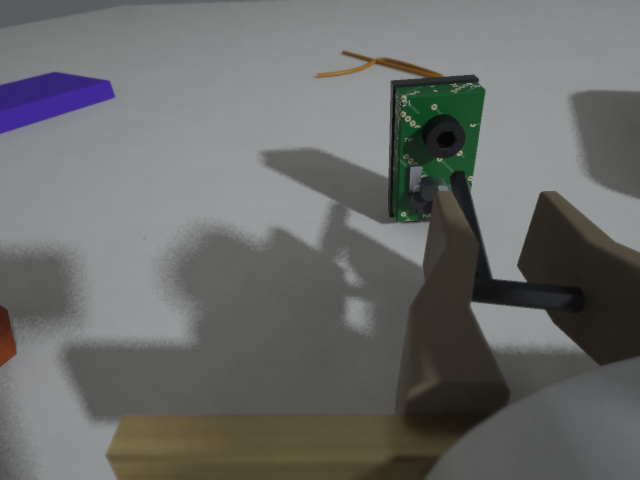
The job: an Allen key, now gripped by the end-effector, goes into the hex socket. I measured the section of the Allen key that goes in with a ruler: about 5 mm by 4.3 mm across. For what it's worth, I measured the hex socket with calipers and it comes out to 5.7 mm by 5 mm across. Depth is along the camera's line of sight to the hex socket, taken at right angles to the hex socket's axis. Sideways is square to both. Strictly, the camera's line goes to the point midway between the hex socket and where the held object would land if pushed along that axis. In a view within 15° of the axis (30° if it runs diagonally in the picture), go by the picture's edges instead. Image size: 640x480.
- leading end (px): [458, 177]
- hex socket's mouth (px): [446, 140]
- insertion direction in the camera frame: [0.00, -0.56, 0.83]
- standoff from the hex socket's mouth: 11 mm
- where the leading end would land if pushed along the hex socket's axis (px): [448, 161]

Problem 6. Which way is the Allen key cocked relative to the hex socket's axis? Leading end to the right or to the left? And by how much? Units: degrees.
right, 8 deg

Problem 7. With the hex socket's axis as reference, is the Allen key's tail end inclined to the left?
yes

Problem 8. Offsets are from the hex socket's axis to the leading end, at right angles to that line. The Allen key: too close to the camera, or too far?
Too far

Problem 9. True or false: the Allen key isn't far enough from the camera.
False
